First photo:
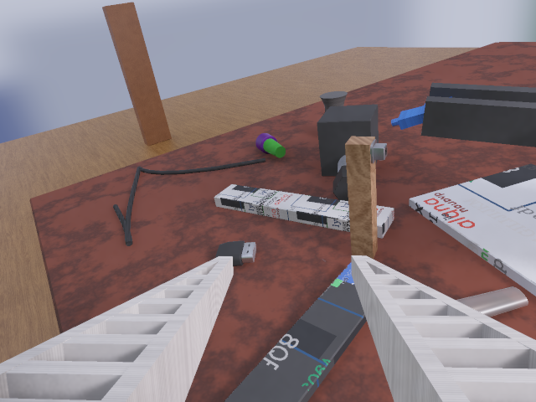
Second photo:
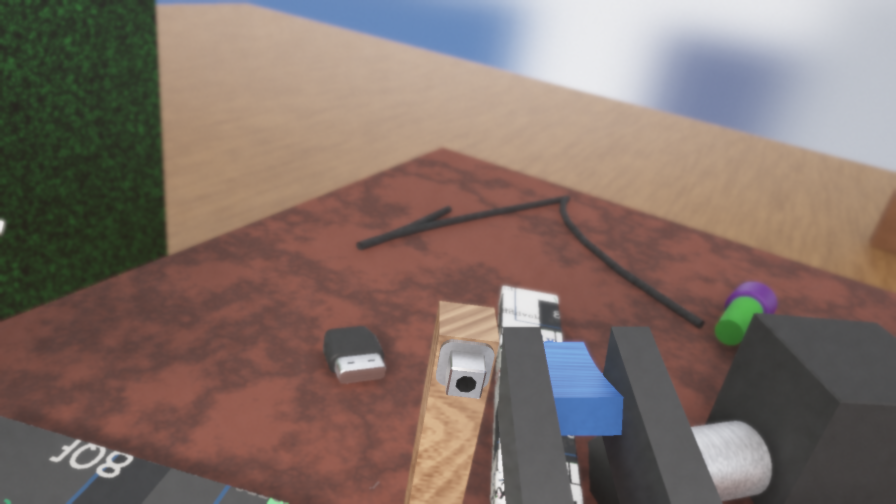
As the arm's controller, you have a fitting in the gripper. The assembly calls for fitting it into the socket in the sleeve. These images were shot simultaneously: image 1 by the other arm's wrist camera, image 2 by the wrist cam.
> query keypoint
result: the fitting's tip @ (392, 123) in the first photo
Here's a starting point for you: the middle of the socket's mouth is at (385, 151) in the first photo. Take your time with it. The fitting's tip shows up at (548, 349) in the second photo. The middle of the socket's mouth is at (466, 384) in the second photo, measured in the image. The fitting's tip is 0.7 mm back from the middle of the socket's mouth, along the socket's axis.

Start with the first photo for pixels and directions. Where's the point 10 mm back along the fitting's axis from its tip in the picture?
(410, 117)
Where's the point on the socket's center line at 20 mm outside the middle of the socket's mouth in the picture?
(426, 152)
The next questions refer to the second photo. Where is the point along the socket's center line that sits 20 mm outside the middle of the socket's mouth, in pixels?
(470, 459)
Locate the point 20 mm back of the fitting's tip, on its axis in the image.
(569, 388)
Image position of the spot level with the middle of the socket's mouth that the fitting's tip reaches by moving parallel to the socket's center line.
(548, 347)
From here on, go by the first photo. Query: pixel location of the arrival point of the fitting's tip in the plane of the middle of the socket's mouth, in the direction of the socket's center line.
(391, 123)
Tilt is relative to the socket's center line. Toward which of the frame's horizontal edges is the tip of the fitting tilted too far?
Toward the bottom edge
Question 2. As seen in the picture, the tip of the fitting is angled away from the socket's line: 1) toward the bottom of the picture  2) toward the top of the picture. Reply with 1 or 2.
1
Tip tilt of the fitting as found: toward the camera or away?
As found, the tip is tilted 9° away from the camera.
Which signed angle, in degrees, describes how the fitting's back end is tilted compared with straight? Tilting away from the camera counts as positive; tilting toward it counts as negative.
-9°
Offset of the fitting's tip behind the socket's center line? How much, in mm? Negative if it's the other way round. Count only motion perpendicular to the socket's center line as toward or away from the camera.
9.5
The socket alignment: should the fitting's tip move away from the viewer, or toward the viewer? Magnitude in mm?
9.5 mm toward
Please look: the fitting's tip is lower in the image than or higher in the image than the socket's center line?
Higher
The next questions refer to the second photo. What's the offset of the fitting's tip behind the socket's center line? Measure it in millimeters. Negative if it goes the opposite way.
-6.0
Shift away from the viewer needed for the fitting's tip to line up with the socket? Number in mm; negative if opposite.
6.0
